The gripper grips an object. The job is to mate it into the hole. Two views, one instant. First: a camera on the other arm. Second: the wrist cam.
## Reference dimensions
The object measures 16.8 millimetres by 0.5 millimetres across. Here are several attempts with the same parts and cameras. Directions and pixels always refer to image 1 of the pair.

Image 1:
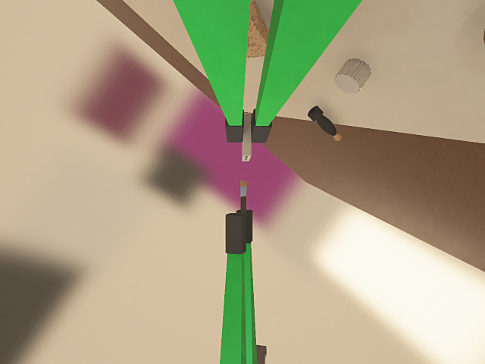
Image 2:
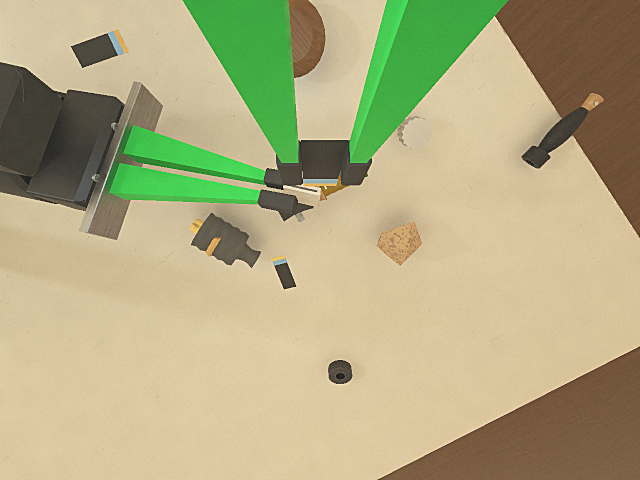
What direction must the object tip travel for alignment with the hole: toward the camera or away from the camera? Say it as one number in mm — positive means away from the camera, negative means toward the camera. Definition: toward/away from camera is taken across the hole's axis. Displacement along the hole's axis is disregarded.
-9.9
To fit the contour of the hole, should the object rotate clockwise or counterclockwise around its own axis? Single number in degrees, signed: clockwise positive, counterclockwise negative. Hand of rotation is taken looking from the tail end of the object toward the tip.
13.5
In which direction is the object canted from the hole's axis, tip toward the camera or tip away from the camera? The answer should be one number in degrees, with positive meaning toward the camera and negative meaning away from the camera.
0.0
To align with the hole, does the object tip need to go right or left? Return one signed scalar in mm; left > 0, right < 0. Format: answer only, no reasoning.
-1.5
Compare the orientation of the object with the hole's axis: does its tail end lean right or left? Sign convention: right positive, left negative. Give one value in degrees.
0.0
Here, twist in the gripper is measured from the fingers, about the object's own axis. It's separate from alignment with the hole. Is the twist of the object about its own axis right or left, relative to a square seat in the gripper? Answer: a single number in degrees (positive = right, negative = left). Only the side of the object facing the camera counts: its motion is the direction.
0.0
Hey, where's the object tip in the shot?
(243, 180)
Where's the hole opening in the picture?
(246, 158)
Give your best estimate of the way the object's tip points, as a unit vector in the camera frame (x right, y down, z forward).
[0.00, -1.00, 0.05]

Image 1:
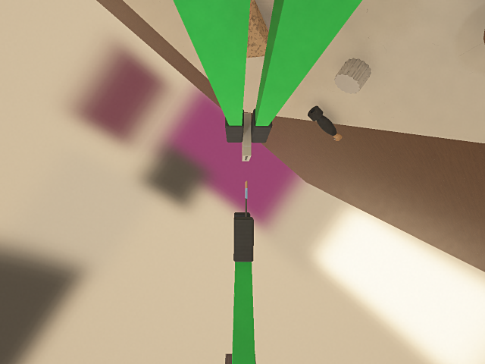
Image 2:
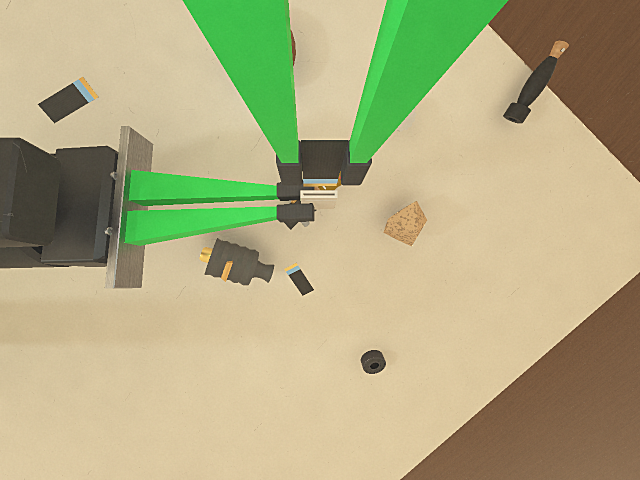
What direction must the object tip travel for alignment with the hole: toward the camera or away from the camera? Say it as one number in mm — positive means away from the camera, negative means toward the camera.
0.0
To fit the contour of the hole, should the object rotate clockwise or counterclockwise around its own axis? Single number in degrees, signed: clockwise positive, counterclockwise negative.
0.0
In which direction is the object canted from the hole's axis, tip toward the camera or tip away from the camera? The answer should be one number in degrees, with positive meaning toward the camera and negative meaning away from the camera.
0.0
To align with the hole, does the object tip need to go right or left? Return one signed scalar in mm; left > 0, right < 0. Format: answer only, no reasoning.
0.0
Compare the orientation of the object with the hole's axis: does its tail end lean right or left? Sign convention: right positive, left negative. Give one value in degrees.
0.0
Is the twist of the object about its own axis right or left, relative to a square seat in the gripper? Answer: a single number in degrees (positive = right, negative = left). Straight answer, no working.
0.0
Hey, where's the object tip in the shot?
(246, 181)
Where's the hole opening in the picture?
(246, 158)
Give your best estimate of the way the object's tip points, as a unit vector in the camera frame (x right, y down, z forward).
[0.00, -1.00, 0.05]

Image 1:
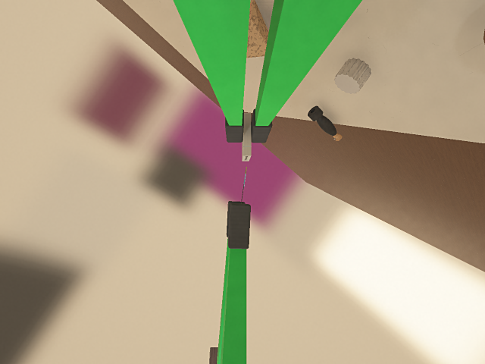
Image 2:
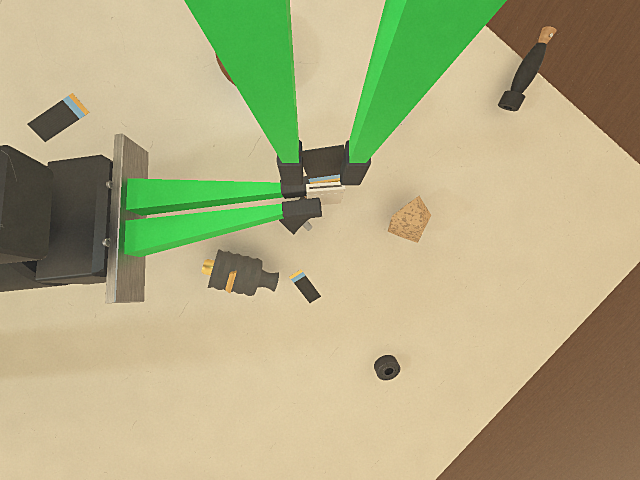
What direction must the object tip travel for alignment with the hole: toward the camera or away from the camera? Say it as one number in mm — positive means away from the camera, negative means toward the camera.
-0.1
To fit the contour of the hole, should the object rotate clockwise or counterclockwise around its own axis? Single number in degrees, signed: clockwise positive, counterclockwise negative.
1.7
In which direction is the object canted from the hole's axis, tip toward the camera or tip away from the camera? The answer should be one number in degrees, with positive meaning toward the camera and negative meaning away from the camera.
-7.2
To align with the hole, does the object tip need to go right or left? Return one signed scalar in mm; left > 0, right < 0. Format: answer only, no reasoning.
0.0
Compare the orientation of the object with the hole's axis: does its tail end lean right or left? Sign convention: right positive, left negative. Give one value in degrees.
-8.1
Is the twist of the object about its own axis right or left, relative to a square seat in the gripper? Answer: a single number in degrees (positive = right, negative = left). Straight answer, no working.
-6.5
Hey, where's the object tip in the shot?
(246, 170)
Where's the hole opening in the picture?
(246, 158)
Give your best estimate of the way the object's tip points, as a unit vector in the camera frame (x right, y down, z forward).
[0.15, -0.98, 0.17]

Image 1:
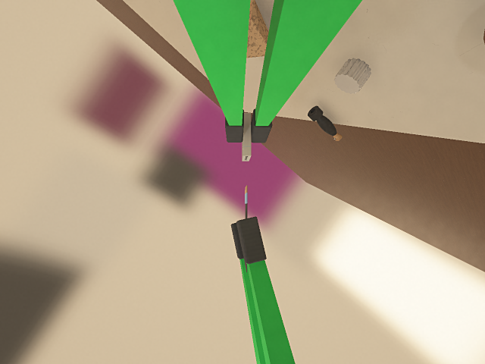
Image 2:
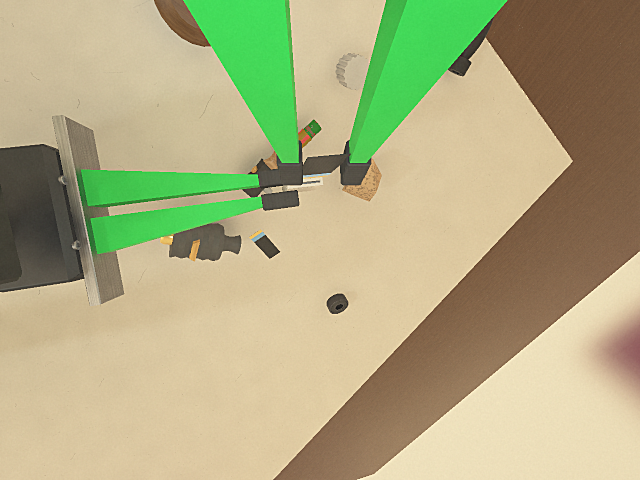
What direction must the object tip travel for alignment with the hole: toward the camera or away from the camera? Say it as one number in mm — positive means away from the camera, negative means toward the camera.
0.2
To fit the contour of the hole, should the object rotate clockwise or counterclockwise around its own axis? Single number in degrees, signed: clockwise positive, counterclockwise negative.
-0.8
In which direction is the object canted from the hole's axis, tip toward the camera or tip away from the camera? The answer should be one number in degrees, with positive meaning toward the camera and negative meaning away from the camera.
-3.6
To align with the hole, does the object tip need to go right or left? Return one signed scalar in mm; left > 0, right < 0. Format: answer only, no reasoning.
0.0
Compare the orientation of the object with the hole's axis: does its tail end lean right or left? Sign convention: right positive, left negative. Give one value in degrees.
0.0
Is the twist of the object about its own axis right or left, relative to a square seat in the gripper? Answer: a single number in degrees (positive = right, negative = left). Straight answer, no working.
-7.0
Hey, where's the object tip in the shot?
(246, 186)
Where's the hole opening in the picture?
(246, 158)
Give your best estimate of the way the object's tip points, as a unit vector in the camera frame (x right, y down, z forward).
[0.00, -0.99, 0.11]

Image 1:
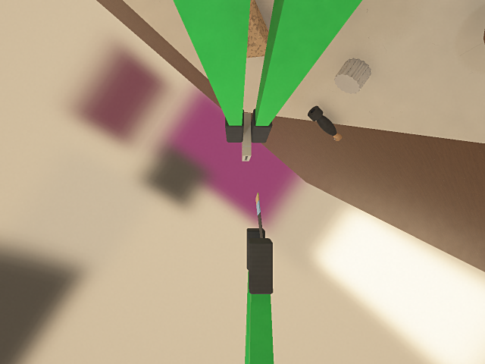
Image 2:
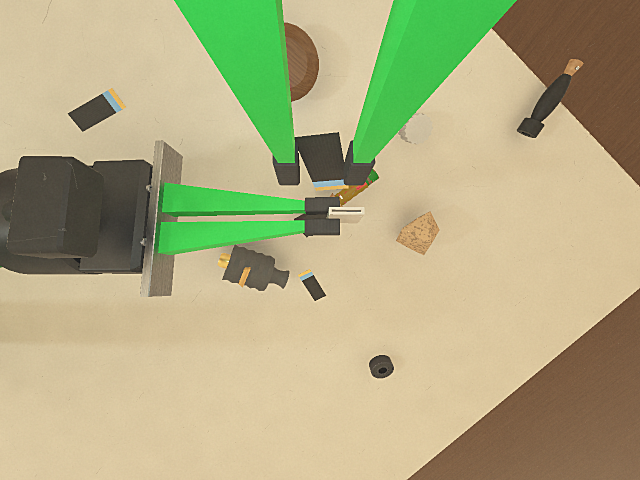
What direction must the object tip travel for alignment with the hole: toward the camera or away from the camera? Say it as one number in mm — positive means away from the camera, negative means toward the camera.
9.9
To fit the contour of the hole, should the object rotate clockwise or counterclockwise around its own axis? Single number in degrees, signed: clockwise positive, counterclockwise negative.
1.0
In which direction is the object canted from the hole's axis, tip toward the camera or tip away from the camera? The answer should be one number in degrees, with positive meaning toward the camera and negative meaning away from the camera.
-11.5
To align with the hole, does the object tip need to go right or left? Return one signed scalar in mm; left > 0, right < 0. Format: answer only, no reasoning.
6.1
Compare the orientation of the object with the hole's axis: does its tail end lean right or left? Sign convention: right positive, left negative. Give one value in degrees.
6.0
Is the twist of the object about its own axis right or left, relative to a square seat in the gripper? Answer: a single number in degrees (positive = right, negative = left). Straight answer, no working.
0.6
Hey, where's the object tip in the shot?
(256, 195)
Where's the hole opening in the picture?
(246, 158)
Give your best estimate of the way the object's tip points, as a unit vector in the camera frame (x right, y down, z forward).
[-0.09, -0.96, 0.25]

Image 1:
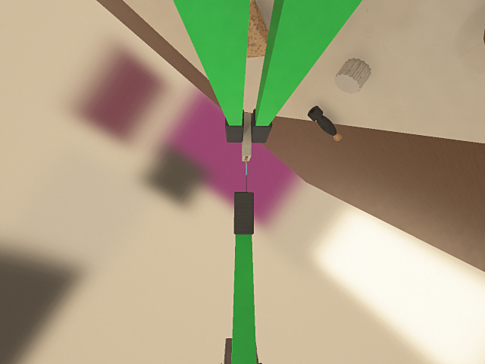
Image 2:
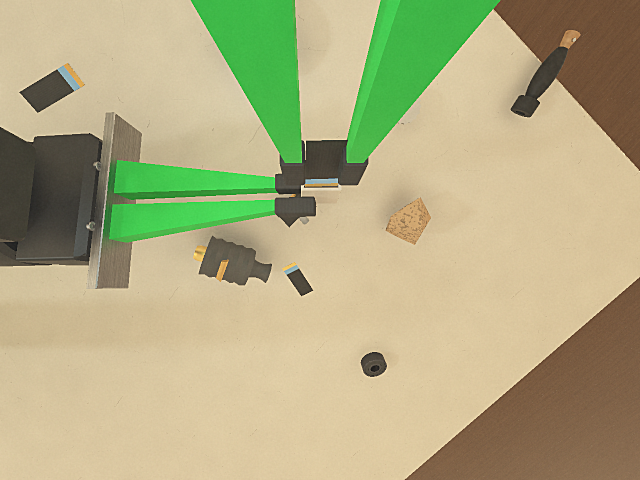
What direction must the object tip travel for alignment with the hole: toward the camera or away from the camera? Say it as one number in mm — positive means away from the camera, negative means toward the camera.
-0.1
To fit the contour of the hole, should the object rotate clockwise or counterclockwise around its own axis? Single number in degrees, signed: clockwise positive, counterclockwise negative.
2.1
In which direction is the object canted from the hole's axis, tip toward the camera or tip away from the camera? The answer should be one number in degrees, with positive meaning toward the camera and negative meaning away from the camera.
0.7
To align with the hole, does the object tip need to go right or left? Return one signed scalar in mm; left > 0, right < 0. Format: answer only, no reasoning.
0.1
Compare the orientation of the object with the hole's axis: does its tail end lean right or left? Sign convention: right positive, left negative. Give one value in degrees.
0.0
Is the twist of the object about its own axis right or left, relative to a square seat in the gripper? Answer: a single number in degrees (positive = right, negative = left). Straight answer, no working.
-2.1
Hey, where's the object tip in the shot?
(246, 159)
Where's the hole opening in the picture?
(246, 158)
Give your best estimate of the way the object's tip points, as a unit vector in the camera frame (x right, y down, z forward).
[0.00, -1.00, 0.03]
